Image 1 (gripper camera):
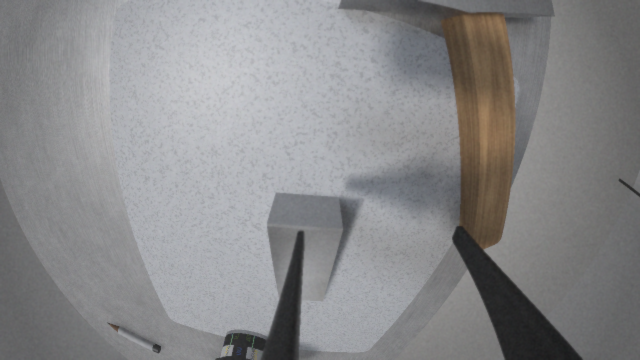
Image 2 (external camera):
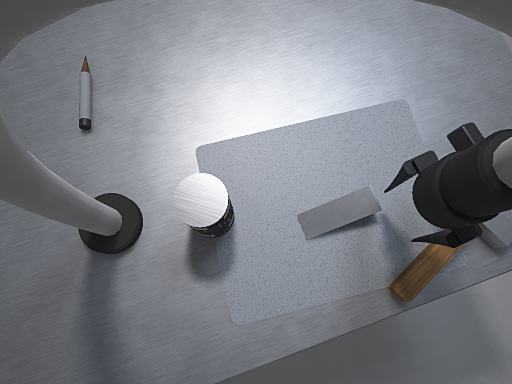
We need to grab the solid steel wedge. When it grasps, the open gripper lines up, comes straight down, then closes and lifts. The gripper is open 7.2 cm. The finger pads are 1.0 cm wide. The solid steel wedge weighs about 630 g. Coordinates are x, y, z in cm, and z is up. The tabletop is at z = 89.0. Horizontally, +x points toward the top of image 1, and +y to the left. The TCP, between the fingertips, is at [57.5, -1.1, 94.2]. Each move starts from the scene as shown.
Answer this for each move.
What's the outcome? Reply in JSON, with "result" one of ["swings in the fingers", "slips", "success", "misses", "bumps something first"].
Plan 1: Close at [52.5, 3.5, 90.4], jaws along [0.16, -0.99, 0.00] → {"result": "success"}
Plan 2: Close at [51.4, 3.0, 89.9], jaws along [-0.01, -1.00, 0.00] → {"result": "success"}
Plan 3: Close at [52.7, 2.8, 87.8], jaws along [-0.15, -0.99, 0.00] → {"result": "bumps something first"}
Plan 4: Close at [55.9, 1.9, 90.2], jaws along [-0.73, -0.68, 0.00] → {"result": "slips"}
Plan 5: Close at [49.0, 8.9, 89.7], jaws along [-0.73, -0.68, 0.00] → {"result": "misses"}
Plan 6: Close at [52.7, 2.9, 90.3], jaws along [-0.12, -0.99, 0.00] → {"result": "success"}
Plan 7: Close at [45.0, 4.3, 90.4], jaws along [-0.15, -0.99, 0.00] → {"result": "misses"}
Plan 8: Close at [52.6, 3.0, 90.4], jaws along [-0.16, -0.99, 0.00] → {"result": "success"}
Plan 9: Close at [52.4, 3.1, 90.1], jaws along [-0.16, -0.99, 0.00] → {"result": "success"}
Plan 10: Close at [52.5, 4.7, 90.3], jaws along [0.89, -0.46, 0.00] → {"result": "bumps something first"}
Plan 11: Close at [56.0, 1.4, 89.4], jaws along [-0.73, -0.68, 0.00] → {"result": "slips"}
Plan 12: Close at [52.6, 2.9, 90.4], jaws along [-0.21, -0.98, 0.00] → {"result": "success"}
